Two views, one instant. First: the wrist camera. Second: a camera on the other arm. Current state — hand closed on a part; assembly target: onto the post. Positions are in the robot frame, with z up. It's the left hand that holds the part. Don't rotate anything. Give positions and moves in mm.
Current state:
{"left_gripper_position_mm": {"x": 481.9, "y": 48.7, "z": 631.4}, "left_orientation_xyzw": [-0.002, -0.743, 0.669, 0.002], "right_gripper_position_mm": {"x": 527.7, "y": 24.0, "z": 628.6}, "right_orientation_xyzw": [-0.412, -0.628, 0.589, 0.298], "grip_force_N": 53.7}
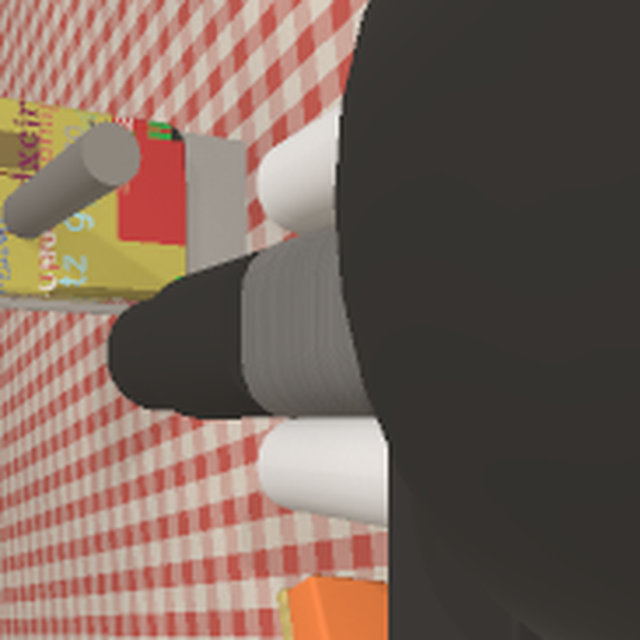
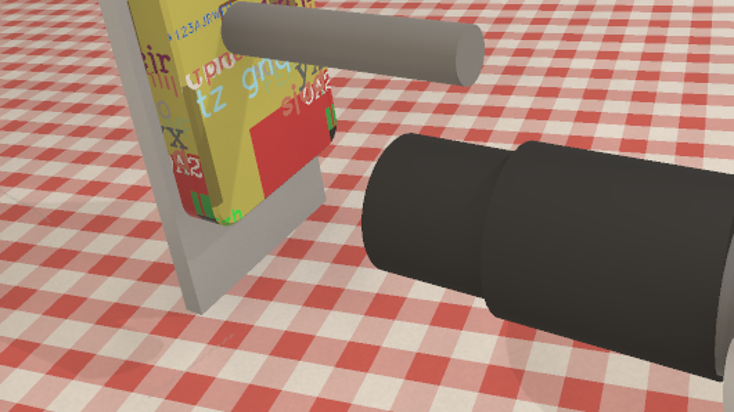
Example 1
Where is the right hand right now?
{"x": 527.7, "y": 24.0, "z": 628.6}
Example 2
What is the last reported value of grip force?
53.7 N
